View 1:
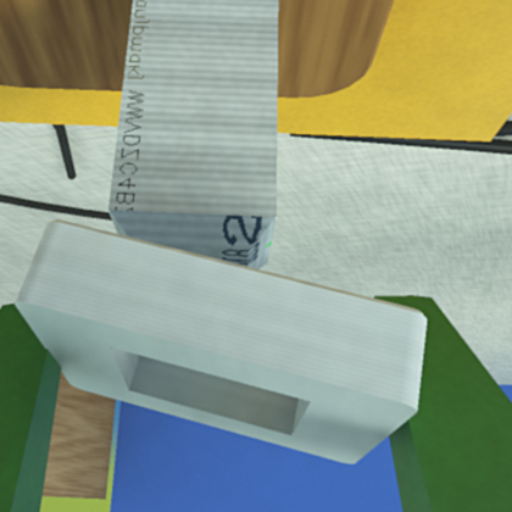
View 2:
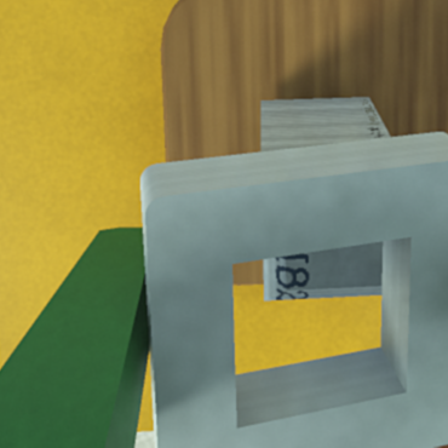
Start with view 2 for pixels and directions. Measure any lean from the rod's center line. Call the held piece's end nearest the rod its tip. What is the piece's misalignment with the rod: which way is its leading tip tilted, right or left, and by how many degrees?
Left, 11 degrees
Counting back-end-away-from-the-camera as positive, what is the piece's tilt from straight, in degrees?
6 degrees
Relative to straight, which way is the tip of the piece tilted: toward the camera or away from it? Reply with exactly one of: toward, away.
toward
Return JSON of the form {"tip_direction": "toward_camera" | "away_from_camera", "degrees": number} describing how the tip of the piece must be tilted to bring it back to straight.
{"tip_direction": "away_from_camera", "degrees": 6}
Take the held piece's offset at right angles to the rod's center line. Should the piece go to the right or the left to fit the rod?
It should go to the right.
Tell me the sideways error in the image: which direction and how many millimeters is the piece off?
Left, 3.3 mm
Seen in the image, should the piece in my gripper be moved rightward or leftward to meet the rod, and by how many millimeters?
Rightward, 3.3 mm
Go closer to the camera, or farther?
Closer.
